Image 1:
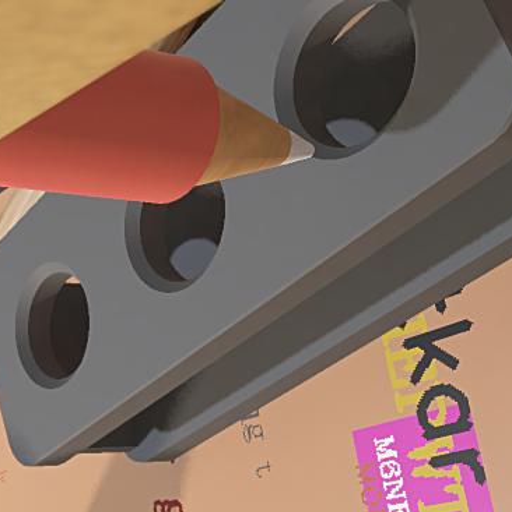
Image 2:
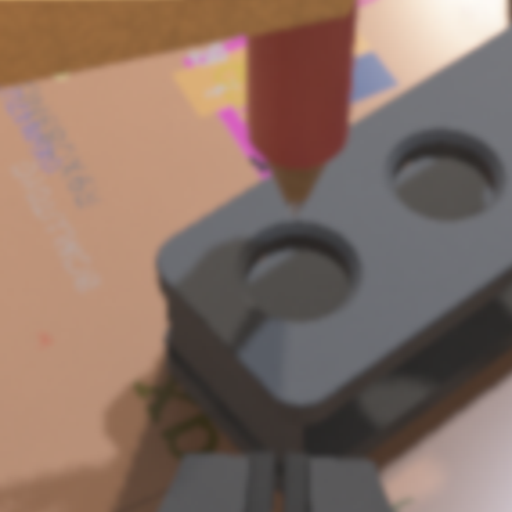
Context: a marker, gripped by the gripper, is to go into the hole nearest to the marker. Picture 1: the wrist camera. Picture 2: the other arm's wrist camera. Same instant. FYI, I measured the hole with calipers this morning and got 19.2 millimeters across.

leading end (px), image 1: [309, 150]
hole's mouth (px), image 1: [341, 70]
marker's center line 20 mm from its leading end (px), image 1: [188, 133]
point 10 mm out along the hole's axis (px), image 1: [283, 60]
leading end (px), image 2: [294, 212]
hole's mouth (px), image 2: [298, 271]
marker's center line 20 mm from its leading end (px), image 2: [297, 141]
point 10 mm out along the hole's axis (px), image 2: [299, 237]
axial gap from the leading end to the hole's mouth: 3.5 mm
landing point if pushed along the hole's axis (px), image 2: [294, 224]
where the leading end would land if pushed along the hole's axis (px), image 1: [328, 153]

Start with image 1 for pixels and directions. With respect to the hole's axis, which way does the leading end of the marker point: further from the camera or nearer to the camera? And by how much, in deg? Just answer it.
0°

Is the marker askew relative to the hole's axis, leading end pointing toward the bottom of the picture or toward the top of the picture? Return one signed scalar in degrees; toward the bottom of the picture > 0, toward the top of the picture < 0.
1

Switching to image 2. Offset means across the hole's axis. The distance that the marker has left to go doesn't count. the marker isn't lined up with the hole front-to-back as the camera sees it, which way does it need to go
forward, toward the camera
